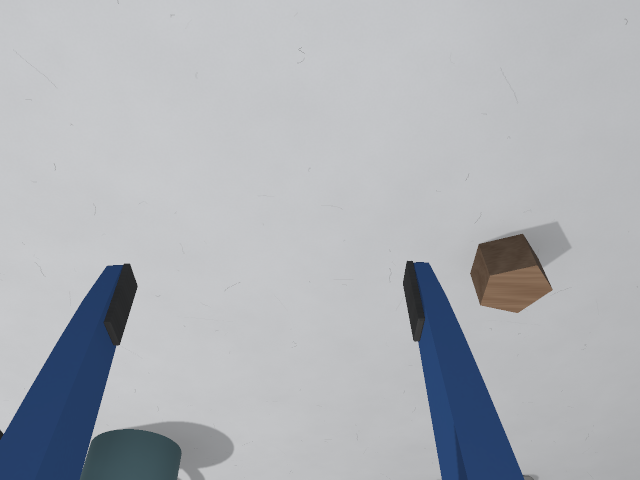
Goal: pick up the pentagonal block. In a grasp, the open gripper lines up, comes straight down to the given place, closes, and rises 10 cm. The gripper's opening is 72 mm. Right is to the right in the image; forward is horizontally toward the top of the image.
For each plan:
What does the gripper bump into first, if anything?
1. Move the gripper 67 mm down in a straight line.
Nothing
